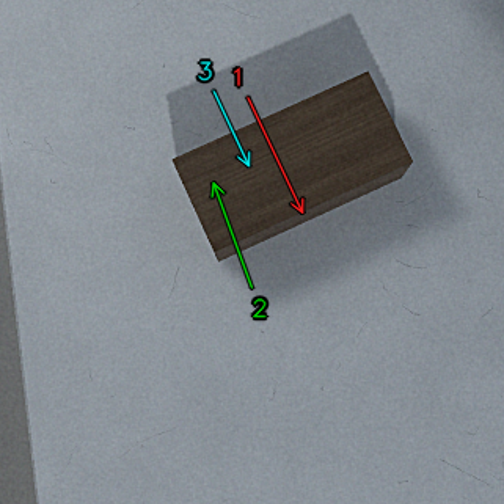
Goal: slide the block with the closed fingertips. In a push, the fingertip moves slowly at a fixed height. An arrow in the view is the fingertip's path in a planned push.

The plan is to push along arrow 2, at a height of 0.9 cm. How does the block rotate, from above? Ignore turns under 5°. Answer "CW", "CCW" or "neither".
CW
